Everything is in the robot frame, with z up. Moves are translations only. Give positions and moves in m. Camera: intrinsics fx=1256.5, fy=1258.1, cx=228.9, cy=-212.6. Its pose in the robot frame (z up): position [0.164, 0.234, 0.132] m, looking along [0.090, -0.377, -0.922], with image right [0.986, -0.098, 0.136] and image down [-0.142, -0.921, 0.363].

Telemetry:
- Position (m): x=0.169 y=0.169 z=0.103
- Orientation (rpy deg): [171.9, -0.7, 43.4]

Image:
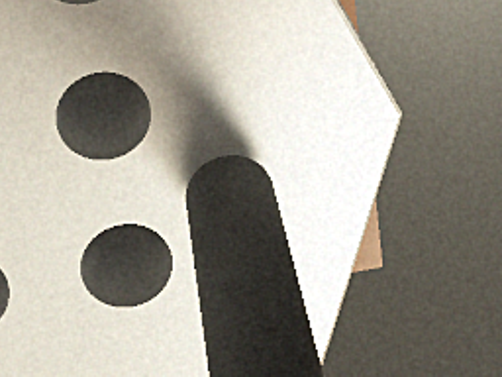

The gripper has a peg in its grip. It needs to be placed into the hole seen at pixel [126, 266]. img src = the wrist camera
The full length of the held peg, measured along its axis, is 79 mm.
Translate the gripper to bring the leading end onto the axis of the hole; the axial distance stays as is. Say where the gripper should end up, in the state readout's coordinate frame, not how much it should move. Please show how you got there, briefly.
Now at x=0.169 y=0.169 z=0.103
Move by x=-0.010 y=-0.006 z=0.001
x: 0.169 - 0.010 = 0.159
y: 0.169 - 0.006 = 0.163
z: 0.103 + 0.001 = 0.104
Answer: x=0.159 y=0.163 z=0.104
